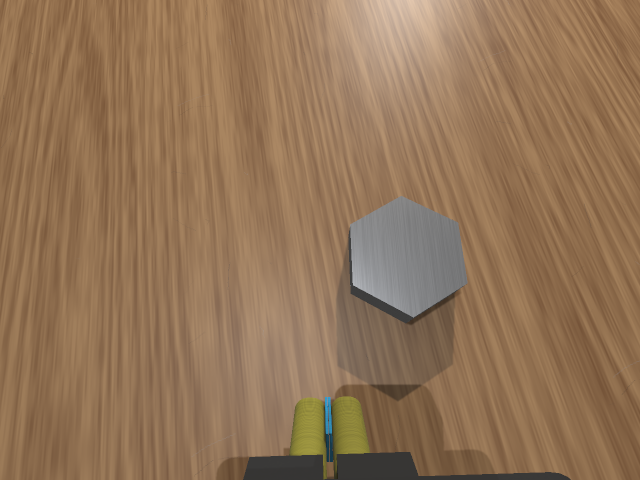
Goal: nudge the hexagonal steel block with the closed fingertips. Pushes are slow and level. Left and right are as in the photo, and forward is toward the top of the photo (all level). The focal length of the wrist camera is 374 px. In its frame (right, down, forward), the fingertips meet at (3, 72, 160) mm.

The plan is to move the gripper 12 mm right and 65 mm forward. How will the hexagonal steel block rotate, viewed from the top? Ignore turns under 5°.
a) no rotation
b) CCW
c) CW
c

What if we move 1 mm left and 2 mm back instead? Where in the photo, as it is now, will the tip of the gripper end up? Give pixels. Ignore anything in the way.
(326, 414)
